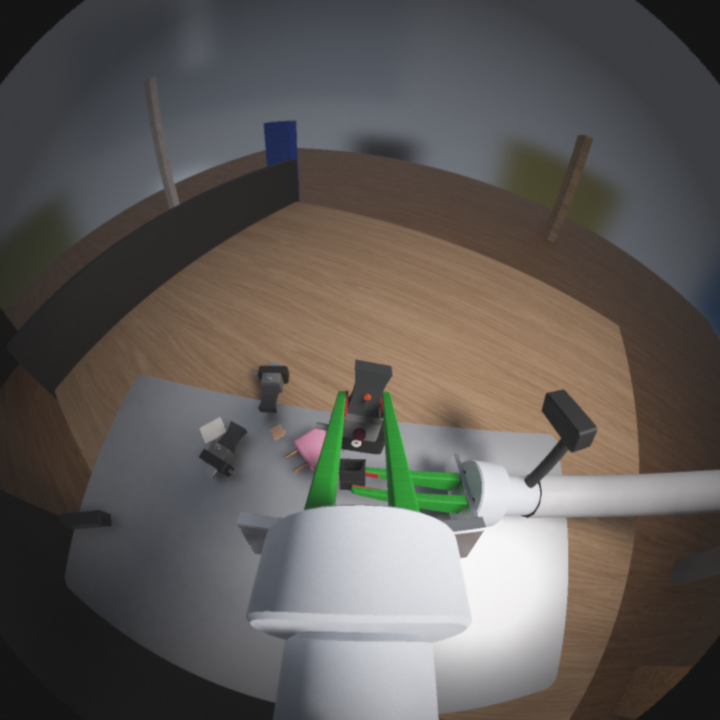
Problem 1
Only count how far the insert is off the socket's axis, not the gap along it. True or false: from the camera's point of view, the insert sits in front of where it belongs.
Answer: True
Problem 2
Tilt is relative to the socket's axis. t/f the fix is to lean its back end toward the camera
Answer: false
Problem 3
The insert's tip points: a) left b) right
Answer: a
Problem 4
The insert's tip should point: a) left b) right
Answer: b
